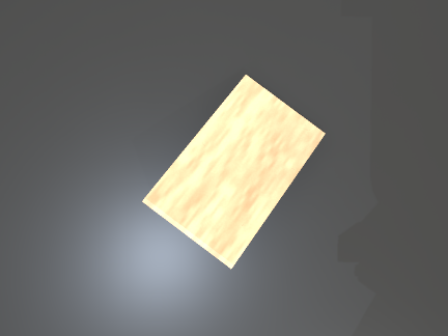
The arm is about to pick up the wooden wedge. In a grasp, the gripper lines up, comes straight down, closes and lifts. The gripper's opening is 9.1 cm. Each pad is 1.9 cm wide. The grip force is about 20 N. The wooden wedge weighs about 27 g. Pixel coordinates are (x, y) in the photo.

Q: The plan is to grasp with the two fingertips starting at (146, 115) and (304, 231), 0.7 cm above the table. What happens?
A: It's held firmly, and lifts cleanly.
